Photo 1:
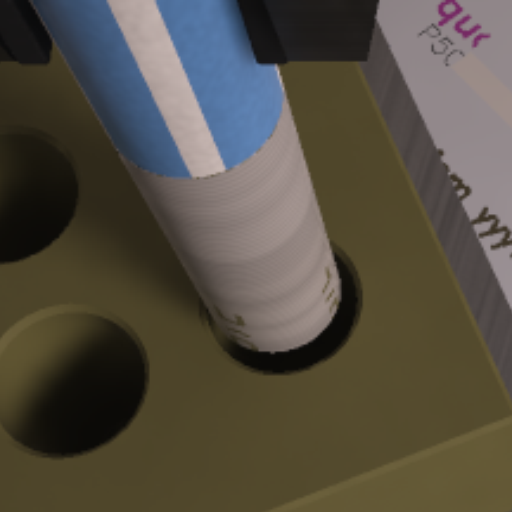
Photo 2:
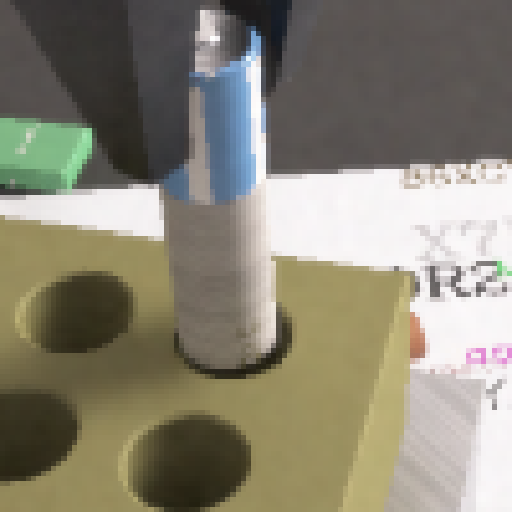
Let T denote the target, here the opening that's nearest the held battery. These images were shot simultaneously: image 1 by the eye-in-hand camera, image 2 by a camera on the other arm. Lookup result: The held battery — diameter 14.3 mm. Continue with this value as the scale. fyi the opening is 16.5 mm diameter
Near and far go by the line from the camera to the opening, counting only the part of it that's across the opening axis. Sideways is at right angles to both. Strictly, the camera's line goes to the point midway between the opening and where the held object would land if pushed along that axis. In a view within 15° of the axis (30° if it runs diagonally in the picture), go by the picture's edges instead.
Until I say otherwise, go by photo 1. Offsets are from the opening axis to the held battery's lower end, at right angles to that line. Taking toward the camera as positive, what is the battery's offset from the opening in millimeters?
-0.9 mm
